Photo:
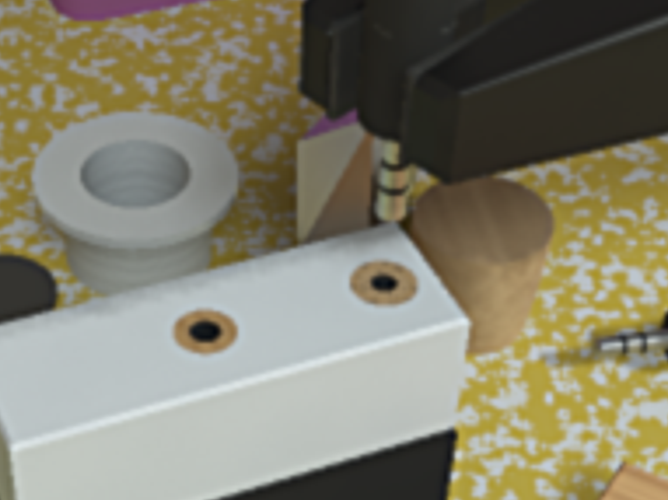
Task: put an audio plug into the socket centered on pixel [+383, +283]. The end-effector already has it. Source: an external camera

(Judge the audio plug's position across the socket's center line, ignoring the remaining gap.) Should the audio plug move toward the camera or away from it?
away
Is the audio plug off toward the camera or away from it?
toward
